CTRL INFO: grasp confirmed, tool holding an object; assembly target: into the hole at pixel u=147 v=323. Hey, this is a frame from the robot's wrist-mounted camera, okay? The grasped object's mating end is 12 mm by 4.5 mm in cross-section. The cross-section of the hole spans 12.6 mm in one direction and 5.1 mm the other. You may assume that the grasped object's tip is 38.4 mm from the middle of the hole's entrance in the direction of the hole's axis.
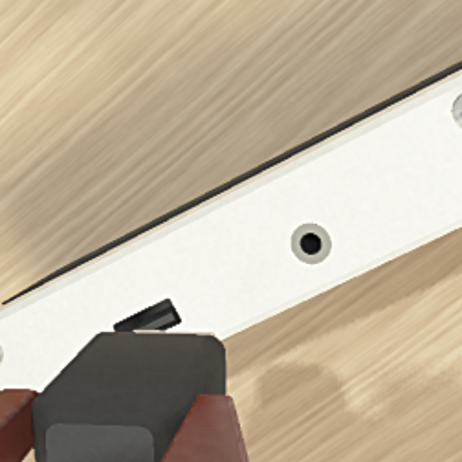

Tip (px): [174, 345]
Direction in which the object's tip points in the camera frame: [0.03, -0.31, 0.95]
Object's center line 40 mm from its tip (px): [111, 436]
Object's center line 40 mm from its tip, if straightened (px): [65, 447]
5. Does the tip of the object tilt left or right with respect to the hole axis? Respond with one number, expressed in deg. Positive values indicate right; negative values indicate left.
-8.0
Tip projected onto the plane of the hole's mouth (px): [244, 279]
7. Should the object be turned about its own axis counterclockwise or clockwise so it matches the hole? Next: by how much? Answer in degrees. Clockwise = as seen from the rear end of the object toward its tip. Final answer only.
Counterclockwise, 28.5 degrees
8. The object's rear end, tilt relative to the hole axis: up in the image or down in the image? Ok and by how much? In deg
Up, 2.3 degrees
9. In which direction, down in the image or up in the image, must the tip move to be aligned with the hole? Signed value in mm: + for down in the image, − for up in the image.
9
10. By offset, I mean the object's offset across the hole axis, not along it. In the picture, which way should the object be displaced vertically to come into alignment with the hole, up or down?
Down
